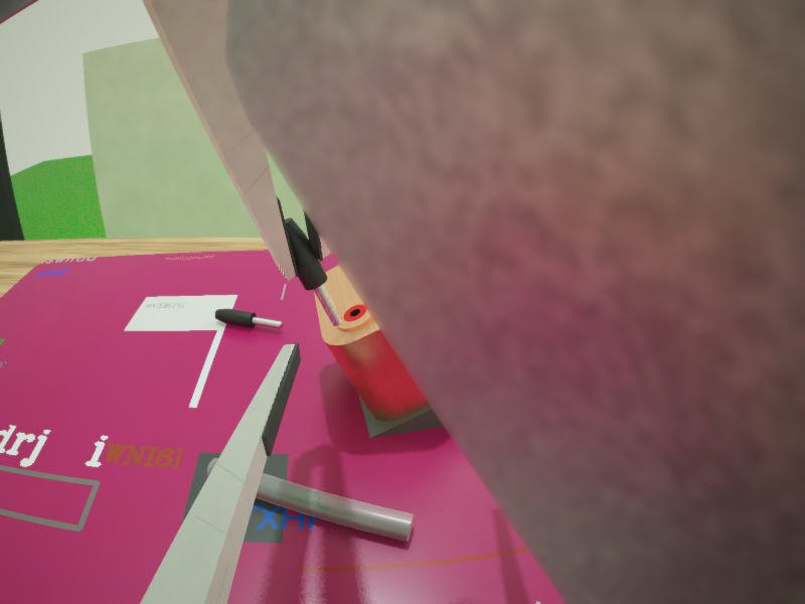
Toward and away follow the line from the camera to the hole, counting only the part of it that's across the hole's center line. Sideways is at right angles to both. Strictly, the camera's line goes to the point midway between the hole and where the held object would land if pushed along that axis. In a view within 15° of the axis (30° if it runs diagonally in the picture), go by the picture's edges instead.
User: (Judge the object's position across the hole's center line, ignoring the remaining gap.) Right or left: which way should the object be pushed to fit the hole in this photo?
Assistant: It should be pushed to the right.
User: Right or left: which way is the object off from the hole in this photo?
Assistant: It's off to the left.
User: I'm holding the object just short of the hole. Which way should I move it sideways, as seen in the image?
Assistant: Right.
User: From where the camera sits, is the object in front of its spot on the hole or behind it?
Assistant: in front
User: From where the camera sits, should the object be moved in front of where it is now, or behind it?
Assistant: behind
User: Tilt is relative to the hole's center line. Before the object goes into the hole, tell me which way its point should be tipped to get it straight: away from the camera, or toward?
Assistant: Away
